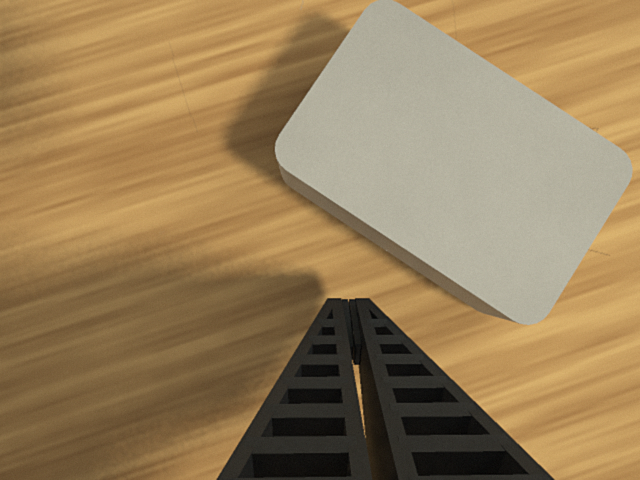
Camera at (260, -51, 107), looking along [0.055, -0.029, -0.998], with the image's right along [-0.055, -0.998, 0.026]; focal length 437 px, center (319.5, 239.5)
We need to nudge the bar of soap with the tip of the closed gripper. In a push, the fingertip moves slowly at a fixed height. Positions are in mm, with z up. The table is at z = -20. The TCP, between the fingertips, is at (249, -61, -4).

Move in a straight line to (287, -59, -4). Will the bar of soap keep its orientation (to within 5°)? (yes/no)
no
